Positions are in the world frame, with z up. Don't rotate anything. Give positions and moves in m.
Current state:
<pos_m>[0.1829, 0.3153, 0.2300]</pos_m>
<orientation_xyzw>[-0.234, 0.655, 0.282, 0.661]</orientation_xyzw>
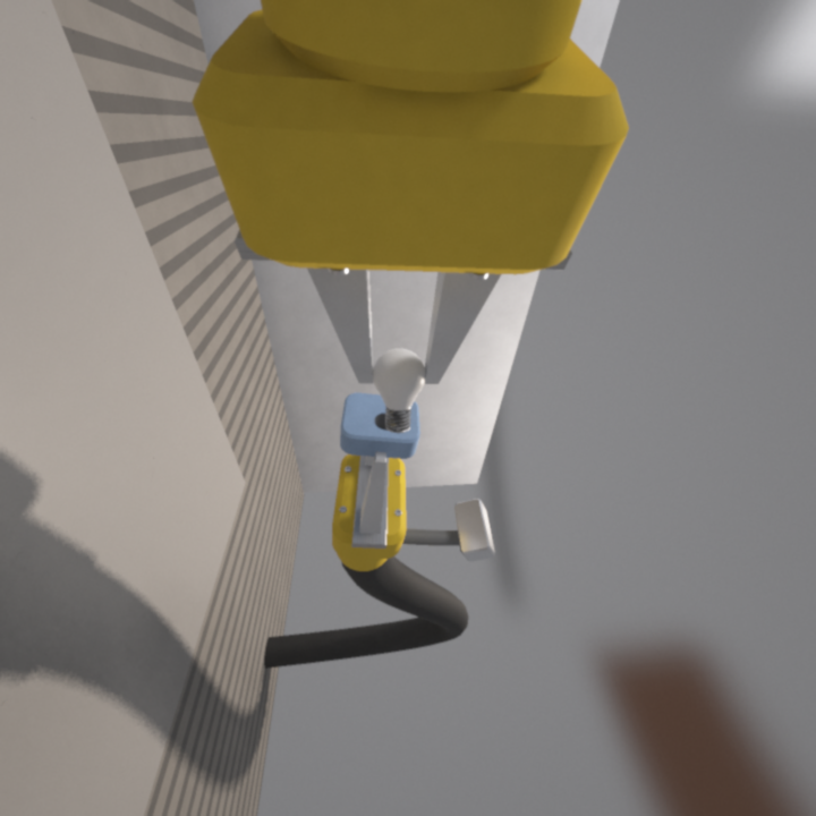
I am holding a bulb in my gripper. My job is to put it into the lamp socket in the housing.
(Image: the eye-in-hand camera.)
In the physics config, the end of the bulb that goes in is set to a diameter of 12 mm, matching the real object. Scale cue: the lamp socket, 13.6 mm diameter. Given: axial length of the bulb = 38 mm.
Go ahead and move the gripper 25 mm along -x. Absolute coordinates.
[0.1579, 0.3153, 0.2300]
